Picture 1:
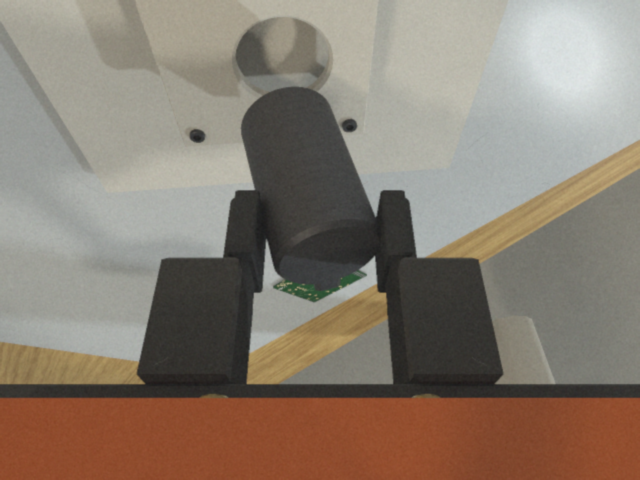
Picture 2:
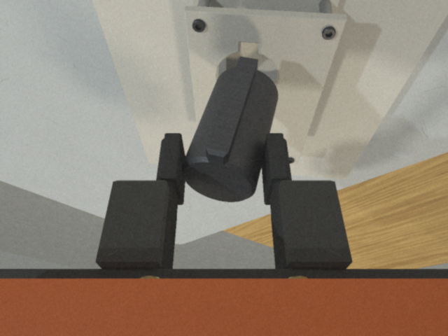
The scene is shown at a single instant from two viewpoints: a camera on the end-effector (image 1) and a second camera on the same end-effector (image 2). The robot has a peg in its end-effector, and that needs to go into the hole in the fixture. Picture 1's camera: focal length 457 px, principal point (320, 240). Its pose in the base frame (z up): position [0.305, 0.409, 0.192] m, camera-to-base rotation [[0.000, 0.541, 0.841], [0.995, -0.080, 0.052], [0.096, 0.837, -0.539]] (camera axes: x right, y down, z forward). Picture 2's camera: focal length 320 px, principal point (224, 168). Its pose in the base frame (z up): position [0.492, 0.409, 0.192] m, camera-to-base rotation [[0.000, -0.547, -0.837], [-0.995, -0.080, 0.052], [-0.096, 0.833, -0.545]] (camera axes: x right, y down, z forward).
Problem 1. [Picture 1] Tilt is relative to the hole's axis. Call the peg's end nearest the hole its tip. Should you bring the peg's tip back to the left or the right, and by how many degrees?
The right, 9.5°
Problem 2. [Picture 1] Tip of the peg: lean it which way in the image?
Right
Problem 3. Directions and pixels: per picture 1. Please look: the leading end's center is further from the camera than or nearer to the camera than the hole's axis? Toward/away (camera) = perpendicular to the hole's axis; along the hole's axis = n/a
Further
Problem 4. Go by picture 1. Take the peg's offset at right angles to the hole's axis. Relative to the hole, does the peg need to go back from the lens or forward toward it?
Forward toward the lens, 7.4 mm.
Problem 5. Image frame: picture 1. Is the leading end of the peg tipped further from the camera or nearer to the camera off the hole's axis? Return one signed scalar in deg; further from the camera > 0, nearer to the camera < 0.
-0.4
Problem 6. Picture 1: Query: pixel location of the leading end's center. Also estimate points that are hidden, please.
(286, 122)
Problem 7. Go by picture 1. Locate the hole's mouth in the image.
(283, 63)
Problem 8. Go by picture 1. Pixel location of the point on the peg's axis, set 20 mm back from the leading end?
(303, 174)
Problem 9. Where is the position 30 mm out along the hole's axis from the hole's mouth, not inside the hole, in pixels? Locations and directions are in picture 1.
(289, 136)
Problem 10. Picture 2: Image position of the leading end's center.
(246, 91)
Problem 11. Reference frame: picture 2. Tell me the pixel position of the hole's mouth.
(247, 77)
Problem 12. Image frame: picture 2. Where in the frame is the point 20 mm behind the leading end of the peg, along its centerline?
(235, 126)
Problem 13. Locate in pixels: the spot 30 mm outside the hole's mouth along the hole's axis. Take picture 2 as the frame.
(243, 126)
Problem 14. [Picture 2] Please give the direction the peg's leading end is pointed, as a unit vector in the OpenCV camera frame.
[0.26, -0.80, 0.53]
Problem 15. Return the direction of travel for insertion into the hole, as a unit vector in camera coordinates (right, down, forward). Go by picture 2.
[0.10, -0.83, 0.54]
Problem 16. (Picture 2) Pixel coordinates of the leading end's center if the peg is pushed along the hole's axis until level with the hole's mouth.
(249, 65)
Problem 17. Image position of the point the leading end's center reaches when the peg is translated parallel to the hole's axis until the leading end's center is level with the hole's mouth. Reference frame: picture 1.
(283, 84)
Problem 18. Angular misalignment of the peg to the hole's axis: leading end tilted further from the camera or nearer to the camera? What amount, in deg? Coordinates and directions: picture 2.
0.3° further
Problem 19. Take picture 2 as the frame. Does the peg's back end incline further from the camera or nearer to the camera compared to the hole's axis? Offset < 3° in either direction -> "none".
none
